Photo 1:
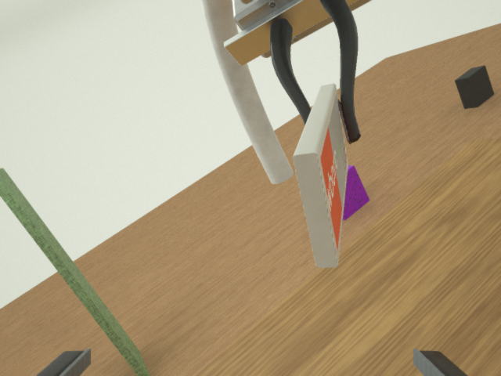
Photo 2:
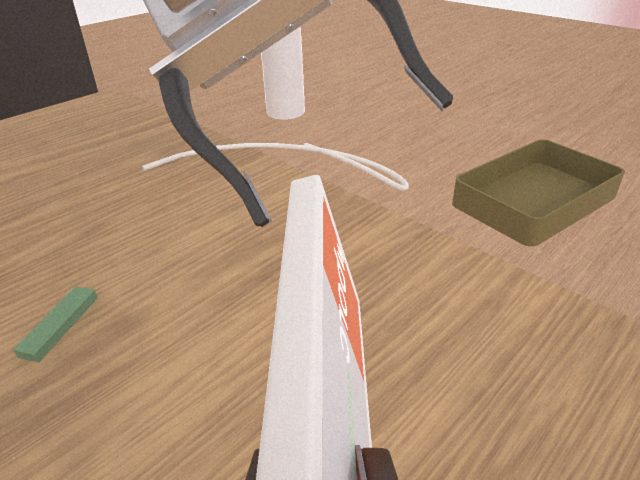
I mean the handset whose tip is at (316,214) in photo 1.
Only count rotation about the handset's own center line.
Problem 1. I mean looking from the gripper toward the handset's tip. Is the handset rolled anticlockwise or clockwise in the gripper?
Anticlockwise
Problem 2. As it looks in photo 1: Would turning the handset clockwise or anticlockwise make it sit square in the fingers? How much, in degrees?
Anticlockwise, 16 degrees
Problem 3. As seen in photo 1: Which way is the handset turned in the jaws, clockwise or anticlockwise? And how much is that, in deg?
Clockwise, 16 degrees
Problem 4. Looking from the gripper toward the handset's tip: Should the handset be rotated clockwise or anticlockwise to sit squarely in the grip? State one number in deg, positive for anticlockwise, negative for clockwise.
-16
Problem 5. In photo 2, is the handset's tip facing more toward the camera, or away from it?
Away
